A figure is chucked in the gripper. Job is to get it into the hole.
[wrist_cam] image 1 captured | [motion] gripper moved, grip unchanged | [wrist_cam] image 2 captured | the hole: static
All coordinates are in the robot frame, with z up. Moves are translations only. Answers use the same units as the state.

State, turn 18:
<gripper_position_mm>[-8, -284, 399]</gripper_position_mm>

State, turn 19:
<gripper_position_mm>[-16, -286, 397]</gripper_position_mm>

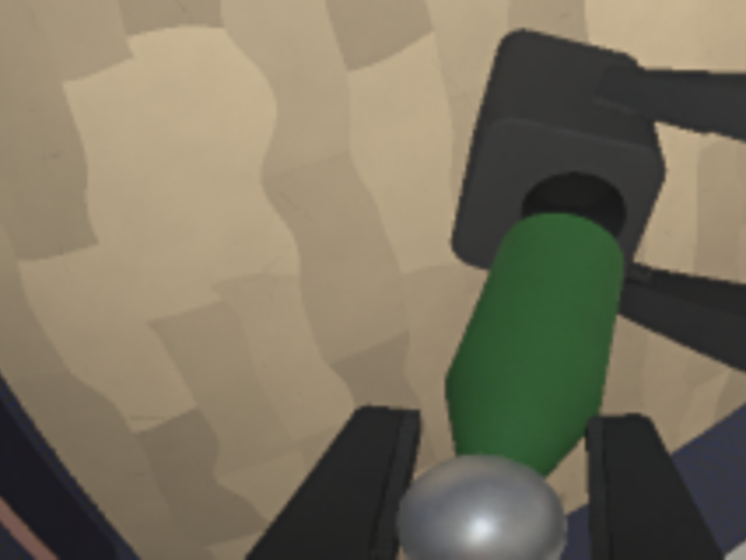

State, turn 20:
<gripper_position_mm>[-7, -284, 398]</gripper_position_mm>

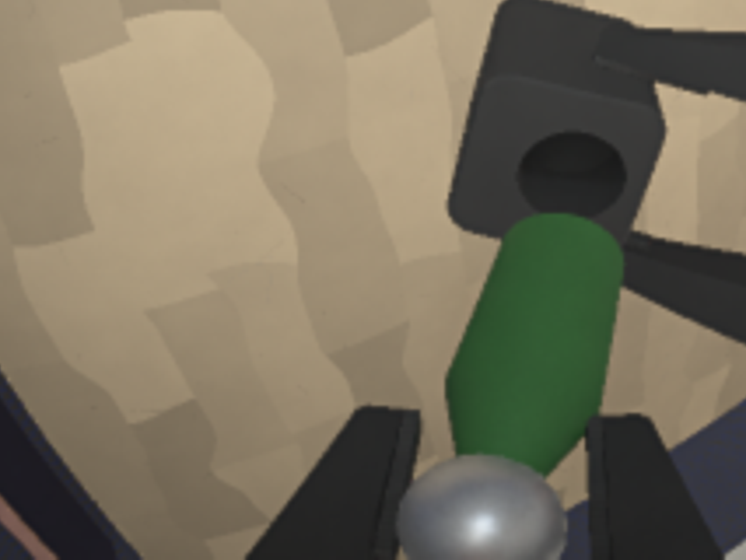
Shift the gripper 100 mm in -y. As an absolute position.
[-7, -384, 398]
